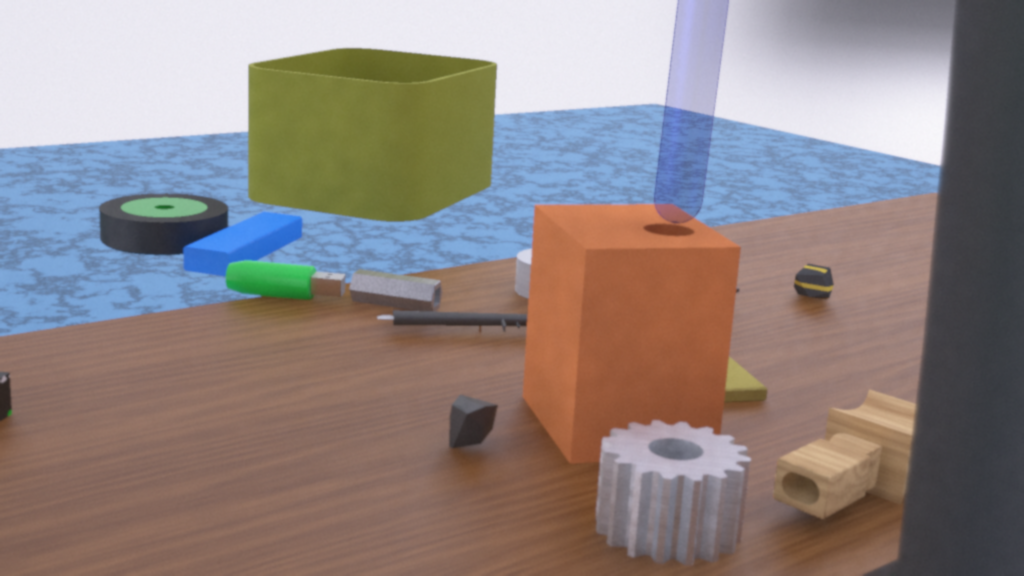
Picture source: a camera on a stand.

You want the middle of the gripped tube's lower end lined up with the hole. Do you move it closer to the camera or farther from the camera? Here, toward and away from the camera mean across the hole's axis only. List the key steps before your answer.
Tip at (675, 222), hole at (668, 229)
Gap along the axis ≈ 1.8 mm
Pushed straight in, it lands at (674, 228)
Its miss has a component of 2.0 px farther from the camera
Scale that way ≈ 0.79 px/mm
Offset = 2.0 / 0.79 = 2.5 mm
Final answer: Closer
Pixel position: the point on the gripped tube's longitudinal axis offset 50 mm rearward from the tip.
(696, 51)
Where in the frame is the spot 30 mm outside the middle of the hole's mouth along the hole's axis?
(678, 128)
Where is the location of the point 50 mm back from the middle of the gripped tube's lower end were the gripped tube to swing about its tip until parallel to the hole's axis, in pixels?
(691, 51)
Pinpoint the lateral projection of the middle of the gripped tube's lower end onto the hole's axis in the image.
(669, 223)
